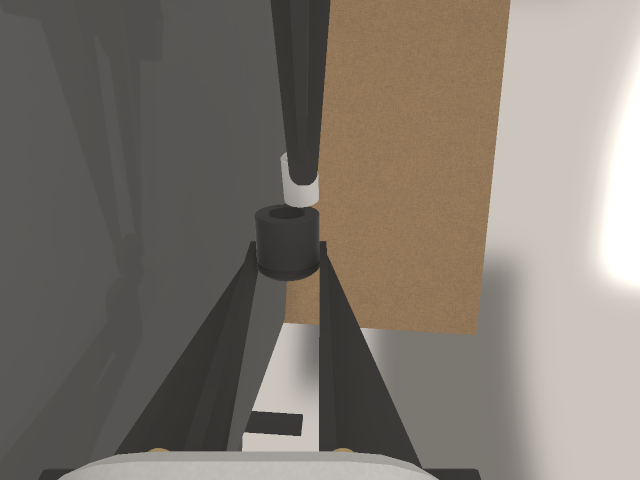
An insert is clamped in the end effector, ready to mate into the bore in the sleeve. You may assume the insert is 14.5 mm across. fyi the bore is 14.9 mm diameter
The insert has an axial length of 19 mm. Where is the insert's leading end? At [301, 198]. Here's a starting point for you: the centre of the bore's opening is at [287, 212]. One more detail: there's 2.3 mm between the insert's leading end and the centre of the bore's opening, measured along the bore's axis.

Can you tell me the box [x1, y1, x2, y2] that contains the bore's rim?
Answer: [267, 207, 306, 218]
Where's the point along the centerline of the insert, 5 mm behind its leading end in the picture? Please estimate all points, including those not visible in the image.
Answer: [301, 187]
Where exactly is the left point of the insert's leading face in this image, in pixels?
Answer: [284, 199]
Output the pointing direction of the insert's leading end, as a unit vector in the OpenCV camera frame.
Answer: [0.03, 0.82, 0.57]
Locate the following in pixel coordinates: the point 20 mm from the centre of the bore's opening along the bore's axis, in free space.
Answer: [285, 161]
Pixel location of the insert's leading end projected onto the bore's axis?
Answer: [286, 207]
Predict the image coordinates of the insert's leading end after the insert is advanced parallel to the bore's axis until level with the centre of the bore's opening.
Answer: [301, 203]
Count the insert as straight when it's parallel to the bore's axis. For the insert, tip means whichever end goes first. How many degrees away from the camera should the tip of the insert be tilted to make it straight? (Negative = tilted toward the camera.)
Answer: -13°
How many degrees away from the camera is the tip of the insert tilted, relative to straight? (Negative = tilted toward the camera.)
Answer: 13°
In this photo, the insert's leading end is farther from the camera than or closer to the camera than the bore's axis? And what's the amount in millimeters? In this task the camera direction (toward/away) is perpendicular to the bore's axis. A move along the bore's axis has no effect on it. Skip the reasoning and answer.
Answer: Farther, 12.2 mm
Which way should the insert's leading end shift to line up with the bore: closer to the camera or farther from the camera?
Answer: Closer
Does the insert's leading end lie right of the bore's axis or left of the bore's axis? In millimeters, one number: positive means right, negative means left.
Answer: 6.0
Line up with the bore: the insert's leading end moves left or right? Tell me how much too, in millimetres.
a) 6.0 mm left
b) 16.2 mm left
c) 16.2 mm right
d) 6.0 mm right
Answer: a
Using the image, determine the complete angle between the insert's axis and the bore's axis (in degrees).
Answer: 14°
